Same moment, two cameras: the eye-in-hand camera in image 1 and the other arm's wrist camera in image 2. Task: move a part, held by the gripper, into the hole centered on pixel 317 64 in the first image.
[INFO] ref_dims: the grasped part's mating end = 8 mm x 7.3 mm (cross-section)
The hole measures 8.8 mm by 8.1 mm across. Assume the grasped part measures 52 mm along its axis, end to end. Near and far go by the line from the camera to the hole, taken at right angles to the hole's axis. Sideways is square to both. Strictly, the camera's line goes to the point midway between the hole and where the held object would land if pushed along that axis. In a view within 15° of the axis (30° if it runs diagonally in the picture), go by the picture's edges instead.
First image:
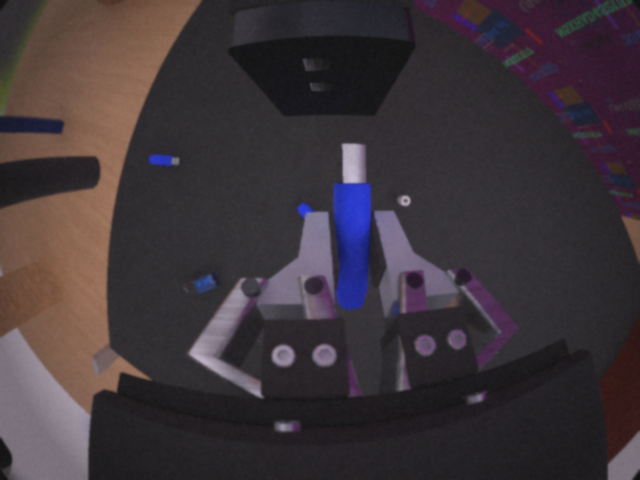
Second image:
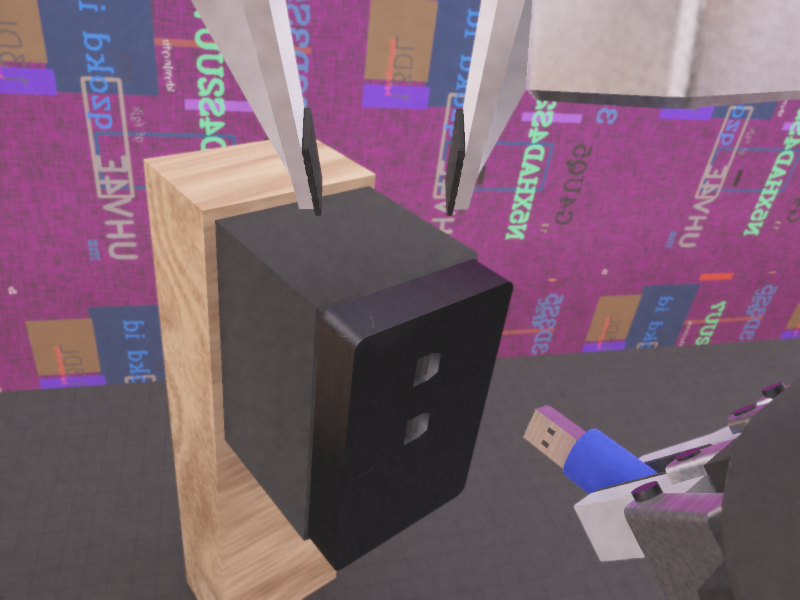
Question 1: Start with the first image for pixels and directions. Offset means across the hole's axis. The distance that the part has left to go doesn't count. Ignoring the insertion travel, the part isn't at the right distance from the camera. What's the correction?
Bring it closer to the camera.
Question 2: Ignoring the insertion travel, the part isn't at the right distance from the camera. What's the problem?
It's too far from the camera.
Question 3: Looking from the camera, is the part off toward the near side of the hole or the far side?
Far side
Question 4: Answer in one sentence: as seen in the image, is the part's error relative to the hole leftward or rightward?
Its error is rightward.
